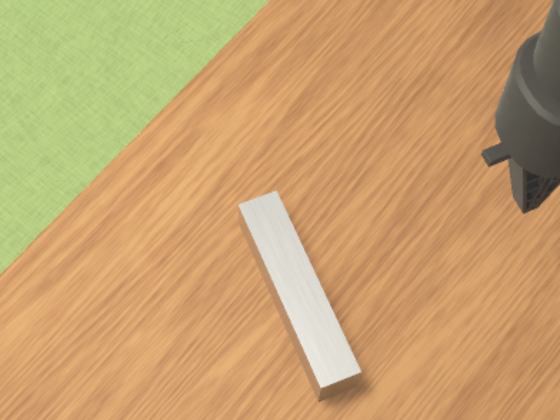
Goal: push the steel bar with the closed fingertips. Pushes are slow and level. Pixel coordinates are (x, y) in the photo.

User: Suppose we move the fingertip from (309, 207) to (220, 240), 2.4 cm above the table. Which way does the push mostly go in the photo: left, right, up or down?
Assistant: left

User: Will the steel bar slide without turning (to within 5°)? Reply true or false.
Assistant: false
